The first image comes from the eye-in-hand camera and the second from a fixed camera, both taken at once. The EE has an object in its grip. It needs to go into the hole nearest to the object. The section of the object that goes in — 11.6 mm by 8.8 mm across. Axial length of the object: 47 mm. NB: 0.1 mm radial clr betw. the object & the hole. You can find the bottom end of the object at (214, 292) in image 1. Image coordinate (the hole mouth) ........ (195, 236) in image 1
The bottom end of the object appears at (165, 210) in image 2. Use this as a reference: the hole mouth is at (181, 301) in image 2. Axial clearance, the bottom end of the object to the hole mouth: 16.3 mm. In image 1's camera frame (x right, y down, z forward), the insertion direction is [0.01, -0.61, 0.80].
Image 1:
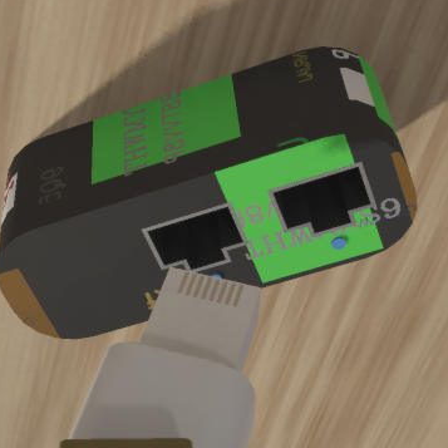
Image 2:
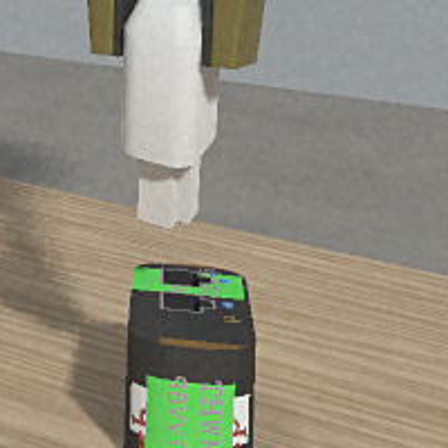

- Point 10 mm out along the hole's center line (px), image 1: (199, 284)
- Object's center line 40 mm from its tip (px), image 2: (173, 24)
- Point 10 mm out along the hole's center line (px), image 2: (183, 248)
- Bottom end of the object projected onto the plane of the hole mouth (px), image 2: (162, 296)
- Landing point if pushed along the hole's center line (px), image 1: (206, 212)
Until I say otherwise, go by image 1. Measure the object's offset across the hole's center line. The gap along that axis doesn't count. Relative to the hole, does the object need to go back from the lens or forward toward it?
Back from the lens, 4.2 mm.
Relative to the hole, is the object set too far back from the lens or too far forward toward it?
Too far forward toward the lens, 4.2 mm.
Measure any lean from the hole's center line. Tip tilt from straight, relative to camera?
6° toward the camera.
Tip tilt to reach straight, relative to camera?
6° away from the camera.
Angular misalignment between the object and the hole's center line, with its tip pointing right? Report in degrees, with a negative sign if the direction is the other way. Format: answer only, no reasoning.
20
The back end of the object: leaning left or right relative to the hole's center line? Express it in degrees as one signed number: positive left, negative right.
20
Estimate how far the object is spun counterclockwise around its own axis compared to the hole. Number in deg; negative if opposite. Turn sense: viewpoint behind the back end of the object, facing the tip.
-21
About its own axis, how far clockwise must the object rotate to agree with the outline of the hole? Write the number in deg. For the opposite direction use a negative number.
-21
